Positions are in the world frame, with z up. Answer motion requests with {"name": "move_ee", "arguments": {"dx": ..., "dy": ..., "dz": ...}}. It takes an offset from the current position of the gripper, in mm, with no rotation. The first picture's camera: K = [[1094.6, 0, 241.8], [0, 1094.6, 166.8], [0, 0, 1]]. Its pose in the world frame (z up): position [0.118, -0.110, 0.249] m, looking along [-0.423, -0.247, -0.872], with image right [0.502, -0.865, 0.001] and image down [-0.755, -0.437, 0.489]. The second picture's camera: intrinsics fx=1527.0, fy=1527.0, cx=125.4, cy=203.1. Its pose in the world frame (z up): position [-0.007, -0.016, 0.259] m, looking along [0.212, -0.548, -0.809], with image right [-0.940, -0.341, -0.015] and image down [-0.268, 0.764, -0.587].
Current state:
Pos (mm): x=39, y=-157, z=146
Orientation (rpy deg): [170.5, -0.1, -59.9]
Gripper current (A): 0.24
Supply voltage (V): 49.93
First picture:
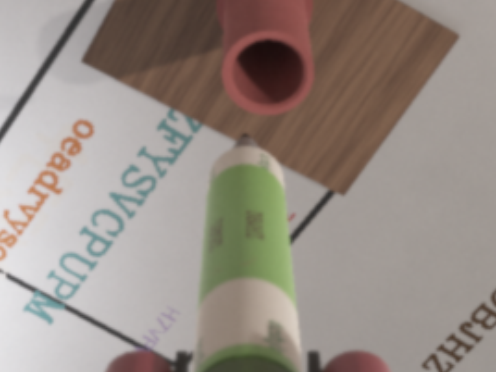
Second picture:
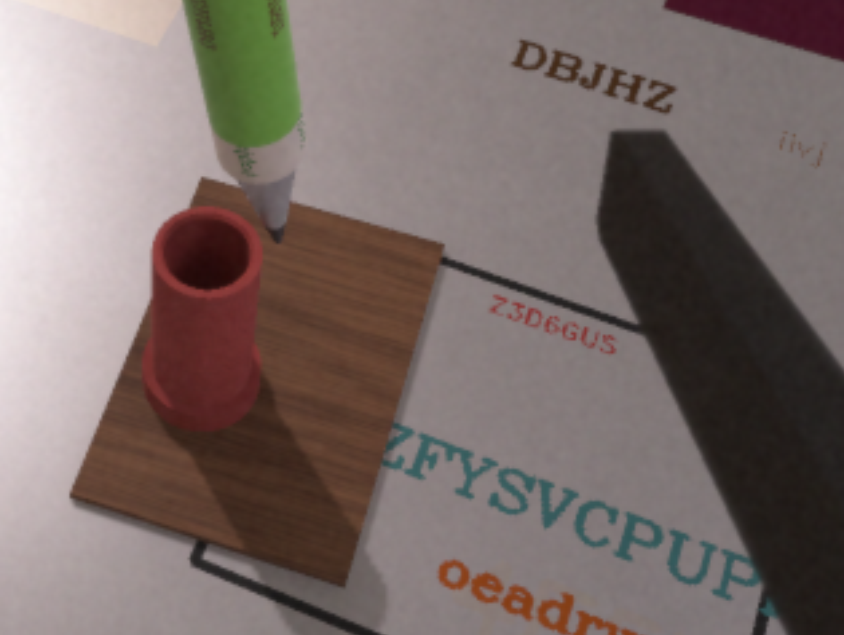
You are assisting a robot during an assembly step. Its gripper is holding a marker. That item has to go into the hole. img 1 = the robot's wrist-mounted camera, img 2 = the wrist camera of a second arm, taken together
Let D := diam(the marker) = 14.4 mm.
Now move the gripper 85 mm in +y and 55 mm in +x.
{"name": "move_ee", "arguments": {"dx": 55, "dy": 85, "dz": 0}}
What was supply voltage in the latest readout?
49.93 V
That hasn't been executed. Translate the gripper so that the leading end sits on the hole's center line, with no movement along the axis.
{"name": "move_ee", "arguments": {"dx": 12, "dy": 1, "dz": 0}}
